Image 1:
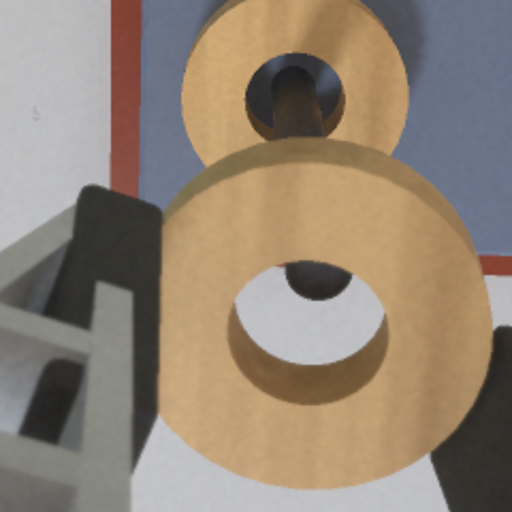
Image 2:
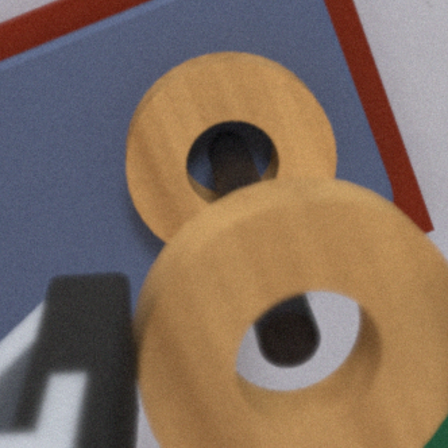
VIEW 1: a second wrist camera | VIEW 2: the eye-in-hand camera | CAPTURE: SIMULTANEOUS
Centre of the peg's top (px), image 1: (319, 270)
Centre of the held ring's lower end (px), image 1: (310, 297)
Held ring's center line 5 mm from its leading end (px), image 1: (308, 325)
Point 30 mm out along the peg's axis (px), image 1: (349, 479)
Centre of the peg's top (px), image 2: (289, 340)
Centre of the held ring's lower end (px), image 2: (291, 327)
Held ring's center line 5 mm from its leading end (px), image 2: (305, 352)
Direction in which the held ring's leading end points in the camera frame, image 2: [-0.22, -0.27, 0.94]
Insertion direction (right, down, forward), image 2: [-0.14, -0.30, 0.94]
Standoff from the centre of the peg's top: 1.4 mm
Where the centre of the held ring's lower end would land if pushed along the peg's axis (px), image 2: (289, 319)
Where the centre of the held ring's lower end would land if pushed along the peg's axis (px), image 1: (309, 290)
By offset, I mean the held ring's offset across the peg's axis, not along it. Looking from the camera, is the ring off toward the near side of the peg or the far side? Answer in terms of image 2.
Near side
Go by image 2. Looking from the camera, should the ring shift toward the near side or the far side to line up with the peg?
Far side
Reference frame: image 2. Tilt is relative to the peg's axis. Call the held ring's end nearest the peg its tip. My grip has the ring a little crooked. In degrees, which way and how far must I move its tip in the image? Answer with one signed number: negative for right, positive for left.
-5.0°
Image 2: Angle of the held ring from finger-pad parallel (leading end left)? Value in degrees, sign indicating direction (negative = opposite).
8.3
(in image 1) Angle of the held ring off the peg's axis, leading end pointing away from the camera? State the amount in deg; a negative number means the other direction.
1.2
